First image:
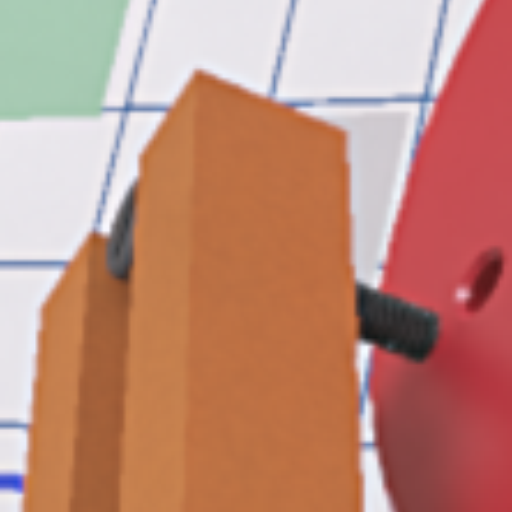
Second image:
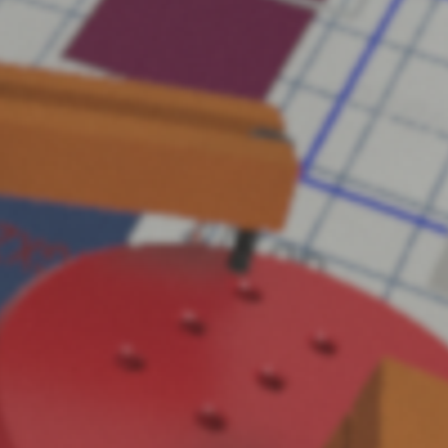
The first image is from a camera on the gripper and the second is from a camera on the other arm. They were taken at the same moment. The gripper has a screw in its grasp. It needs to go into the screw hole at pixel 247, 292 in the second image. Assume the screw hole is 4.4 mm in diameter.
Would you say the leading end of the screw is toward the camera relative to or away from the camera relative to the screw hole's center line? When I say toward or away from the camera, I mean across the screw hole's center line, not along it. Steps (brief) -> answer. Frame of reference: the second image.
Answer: The second image: tip at [237, 269], screw hole at [247, 292]
The first image: tip at [427, 338], screw hole at [479, 282]
Let g be the gap along the axis, d the offset away from the second image's camera, and s the offset to the right in the second image
s ≈ -2.7 mm
In the second image it looks 2.8 mm out along the axis: 0.85 g + 0.53 d = 2.8
In the first image it looks 5.1 mm across the axis (down is positive): 0.62 d - 0.78 s = 5.1
Solving: g = 0.3 mm, d = 4.8 mm
Answer: away
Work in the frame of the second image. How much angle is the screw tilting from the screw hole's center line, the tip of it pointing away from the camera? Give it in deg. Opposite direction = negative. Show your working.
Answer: If it were straight, the screw would be seen about 59° from end-on
It's seen about 63° from end-on
Its rear end leans 63 - 59 = 4° away from the camera, so its tip points toward the camera
Answer: -4
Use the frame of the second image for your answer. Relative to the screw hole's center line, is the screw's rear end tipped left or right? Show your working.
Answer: Tip at [237, 269]
20 mm back along its center line: [267, 157]
If it were straight, that would be at [278, 165]
The difference has a component of 13.3 px left
At about 6.53 px/mm, that's 13.3 / 6.53 = 2.0 mm
Its rear end leans asin(2.0 / 20) = 6° that way, so its tip points right
Answer: left
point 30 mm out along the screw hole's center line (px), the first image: [110, 70]
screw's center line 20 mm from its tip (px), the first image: [171, 238]
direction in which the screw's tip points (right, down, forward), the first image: [0.89, 0.34, 0.31]
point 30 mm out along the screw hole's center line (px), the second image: [311, 130]
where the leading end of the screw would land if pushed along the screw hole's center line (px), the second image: [237, 271]
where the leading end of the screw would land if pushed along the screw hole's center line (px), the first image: [432, 340]
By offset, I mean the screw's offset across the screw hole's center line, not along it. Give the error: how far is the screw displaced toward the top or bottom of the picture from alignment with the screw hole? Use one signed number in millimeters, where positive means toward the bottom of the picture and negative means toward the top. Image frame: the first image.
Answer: +5.1 mm
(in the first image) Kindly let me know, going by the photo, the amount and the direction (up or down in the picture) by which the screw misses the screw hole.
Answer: Down, 5.1 mm
